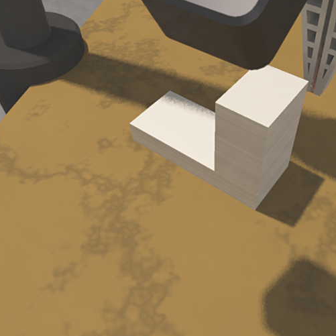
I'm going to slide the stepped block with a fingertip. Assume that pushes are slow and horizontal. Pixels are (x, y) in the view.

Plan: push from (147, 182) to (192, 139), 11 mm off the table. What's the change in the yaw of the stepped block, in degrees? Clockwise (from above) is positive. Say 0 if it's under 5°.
25
